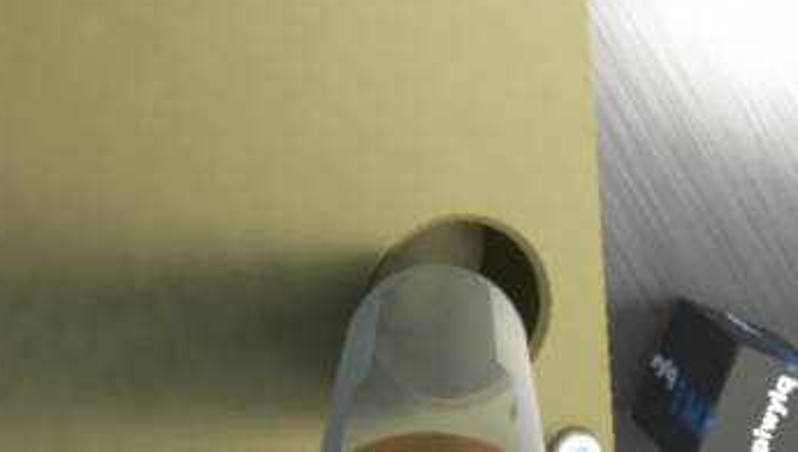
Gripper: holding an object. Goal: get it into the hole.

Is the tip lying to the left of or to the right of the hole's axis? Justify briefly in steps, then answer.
Tip at (435, 352), hole at (458, 312)
Gap along the axis ≈ 5.3 mm
Pushed straight in, it lands at (424, 334)
Its miss has a component of 33.4 px to the left
Scale that way ≈ 8.09 px/mm
Offset = 33.4 / 8.09 = 4.1 mm
=> Left

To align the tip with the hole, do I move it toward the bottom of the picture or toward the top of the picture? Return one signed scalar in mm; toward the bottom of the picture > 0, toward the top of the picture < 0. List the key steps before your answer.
Tip at (435, 352), hole at (458, 312)
Gap along the axis ≈ 5.3 mm
Pushed straight in, it lands at (424, 334)
Its miss has a component of 18.7 px toward the bottom of the picture
Scale that way ≈ 8.25 px/mm
Offset = 18.7 / 8.25 = 2.3 mm
=> -2.3

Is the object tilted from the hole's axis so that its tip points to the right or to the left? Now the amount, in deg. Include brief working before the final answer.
Tip at (435, 352)
20 mm back along its center line: (433, 430)
If it were straight, that would be at (486, 431)
The difference has a component of 51.4 px to the left
At about 9.82 px/mm, that's 51.4 / 9.82 = 5.2 mm
Its back end leans asin(5.2 / 20) = 15° that way, so its tip points to the right
=> 15° right
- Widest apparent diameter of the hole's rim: 185 px
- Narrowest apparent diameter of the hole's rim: 166 px
